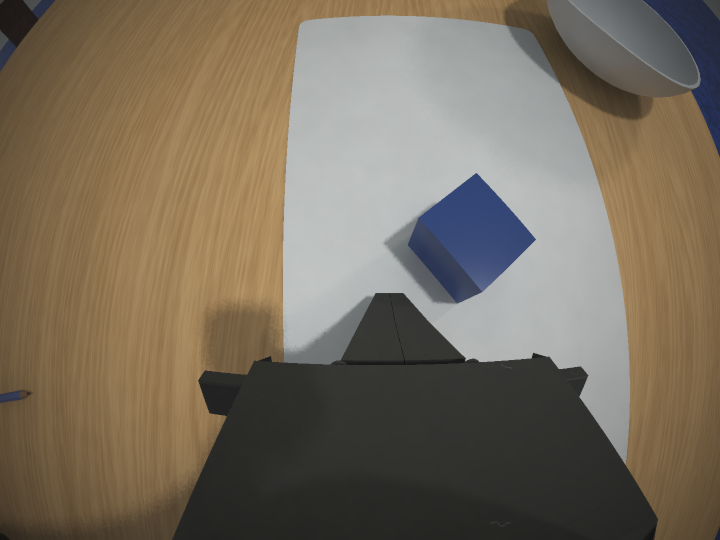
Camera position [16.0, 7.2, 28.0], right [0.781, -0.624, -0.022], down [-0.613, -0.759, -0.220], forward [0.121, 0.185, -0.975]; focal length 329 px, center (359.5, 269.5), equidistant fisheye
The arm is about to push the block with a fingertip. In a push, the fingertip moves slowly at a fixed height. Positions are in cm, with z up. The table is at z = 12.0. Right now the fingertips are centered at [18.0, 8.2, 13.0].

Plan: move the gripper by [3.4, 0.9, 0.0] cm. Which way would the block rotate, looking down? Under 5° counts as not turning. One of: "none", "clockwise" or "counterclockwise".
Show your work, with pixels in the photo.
The push goes from [389, 299] to [430, 240].
In the photo, it goes mostly up.
The center of mass is at [467, 242]. Projected to the push's height, it's at [462, 247].
The push's line passes left of the center of mass.
Pushing up, left of the center of mass, turns it clockwise.
Answer: clockwise

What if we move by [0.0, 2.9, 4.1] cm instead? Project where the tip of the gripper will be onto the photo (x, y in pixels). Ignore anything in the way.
[344, 221]
